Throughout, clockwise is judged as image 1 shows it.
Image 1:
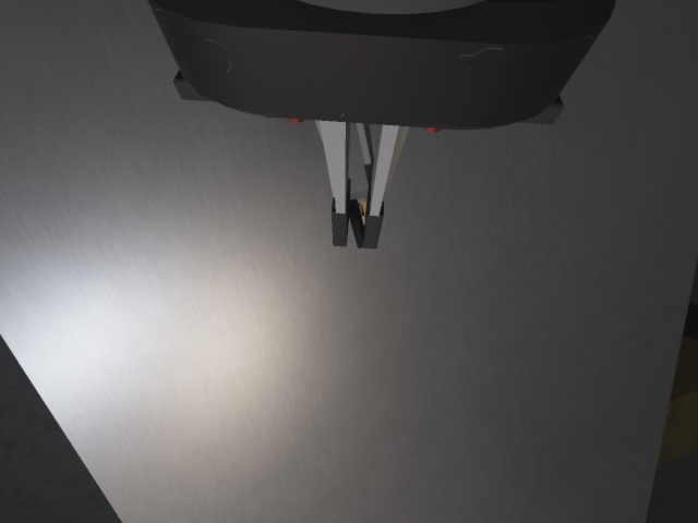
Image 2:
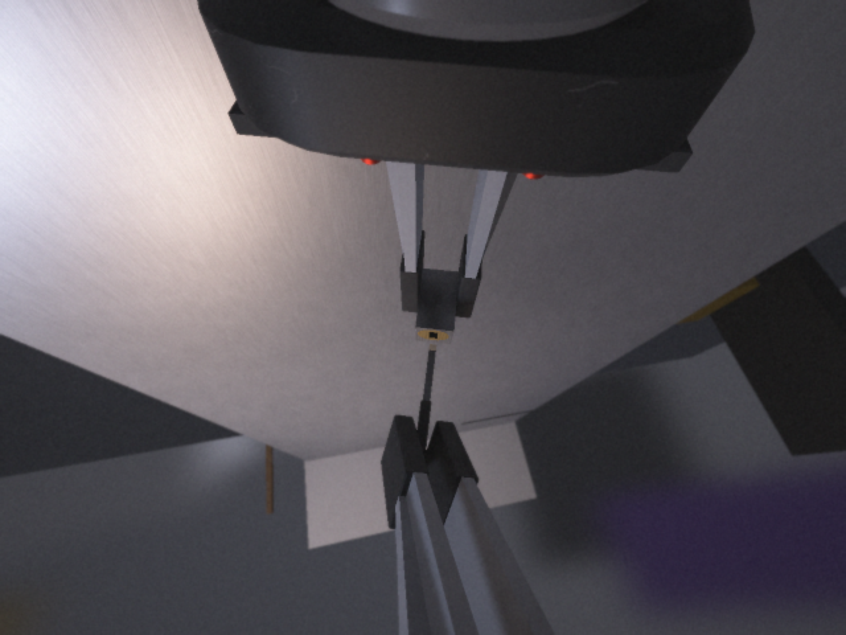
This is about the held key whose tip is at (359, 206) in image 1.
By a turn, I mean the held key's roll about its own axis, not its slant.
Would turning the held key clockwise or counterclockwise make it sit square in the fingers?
Clockwise
